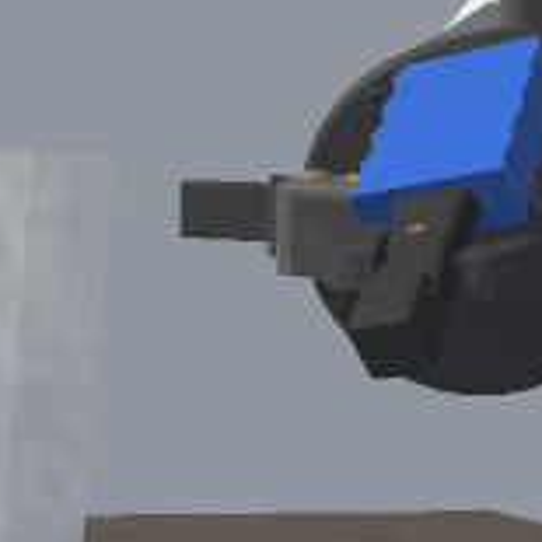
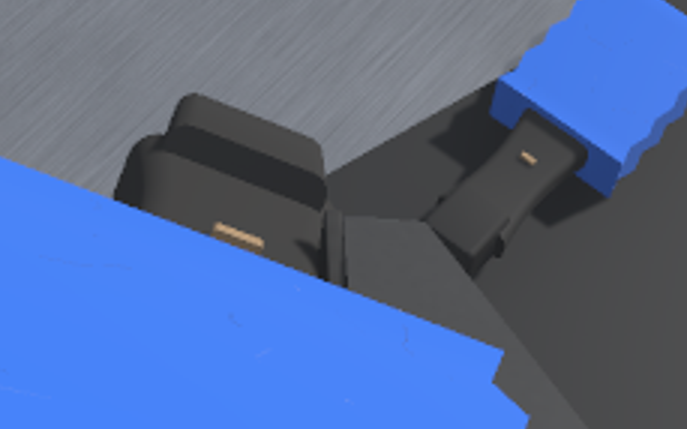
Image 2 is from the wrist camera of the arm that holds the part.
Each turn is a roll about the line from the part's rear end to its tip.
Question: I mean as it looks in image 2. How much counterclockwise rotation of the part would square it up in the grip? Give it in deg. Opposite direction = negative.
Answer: 19

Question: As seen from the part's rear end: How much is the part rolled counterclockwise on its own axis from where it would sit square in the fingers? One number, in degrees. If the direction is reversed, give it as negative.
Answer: -19

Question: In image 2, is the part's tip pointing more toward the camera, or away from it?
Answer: Away
